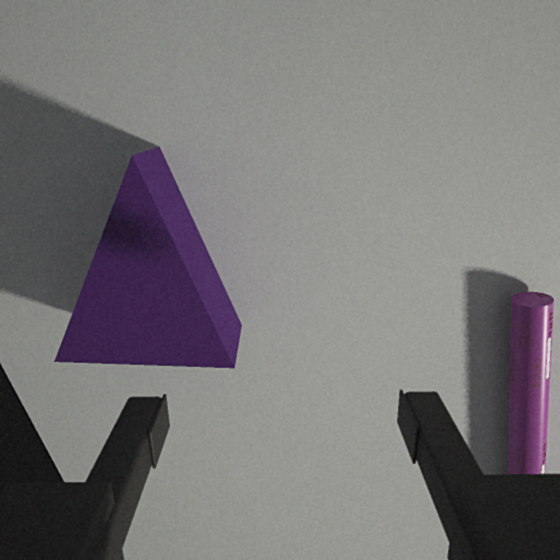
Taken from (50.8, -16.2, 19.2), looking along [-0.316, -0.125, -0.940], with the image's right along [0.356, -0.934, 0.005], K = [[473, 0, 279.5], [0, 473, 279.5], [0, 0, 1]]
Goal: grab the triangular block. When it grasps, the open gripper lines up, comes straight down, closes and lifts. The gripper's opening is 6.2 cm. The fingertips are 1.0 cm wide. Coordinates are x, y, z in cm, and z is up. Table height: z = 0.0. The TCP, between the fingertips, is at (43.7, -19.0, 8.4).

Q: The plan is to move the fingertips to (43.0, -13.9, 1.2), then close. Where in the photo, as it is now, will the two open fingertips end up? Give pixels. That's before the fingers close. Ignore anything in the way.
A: (79, 279) and (233, 276)

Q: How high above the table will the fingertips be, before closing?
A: 1.2 cm

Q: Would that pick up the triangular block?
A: Yes.
